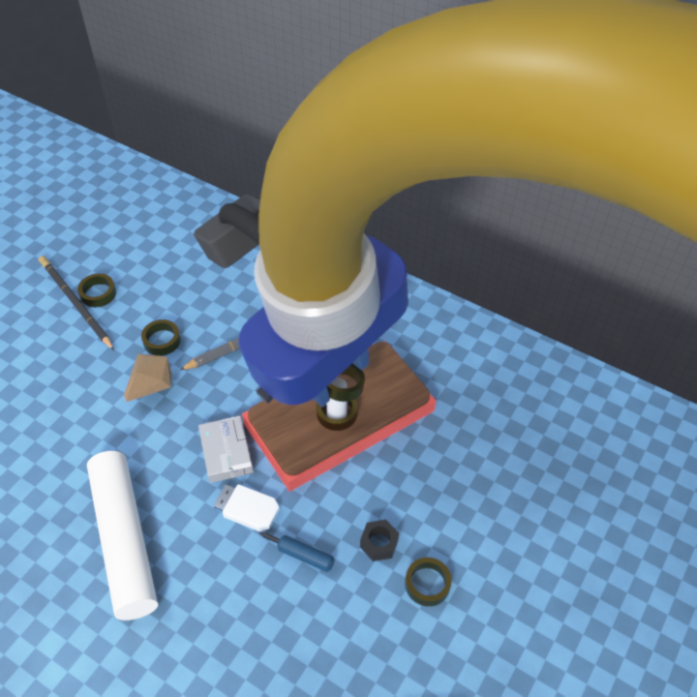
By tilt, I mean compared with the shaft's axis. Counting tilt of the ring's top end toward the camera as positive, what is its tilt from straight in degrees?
-8°

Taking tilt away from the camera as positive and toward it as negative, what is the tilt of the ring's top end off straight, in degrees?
+8°

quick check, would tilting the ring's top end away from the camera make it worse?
yes

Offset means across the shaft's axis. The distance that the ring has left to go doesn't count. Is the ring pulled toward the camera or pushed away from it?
pulled

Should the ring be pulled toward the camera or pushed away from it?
pushed

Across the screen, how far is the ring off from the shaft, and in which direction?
3.8 mm to the right

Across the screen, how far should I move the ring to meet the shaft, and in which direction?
3.8 mm to the left

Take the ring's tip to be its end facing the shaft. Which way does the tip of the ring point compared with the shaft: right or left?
Left
